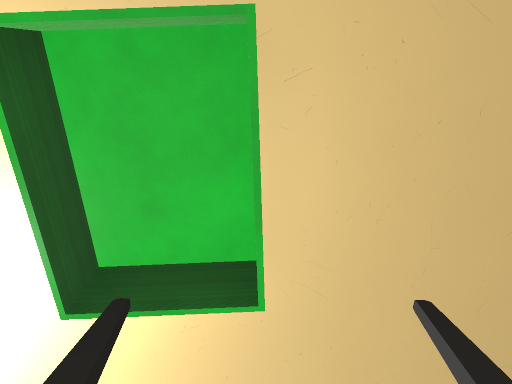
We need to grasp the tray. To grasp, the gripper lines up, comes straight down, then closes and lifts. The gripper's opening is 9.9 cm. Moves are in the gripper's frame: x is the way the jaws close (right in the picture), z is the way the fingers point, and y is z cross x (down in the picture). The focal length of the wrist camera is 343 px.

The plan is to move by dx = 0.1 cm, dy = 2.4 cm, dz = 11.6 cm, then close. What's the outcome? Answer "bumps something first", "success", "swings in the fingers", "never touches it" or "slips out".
success
